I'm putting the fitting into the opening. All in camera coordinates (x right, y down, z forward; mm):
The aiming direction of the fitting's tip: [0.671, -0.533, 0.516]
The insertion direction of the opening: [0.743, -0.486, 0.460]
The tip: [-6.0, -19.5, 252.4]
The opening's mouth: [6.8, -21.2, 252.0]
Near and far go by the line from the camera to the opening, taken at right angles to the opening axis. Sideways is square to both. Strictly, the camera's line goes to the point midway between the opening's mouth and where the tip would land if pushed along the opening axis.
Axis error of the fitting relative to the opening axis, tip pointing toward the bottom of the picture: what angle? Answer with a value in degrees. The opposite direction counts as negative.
-4

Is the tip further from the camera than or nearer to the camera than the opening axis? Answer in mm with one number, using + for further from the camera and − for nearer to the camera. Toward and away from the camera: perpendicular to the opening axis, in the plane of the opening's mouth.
6.1

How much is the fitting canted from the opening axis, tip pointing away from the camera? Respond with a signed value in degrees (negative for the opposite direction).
4

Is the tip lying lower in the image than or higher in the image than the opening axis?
higher
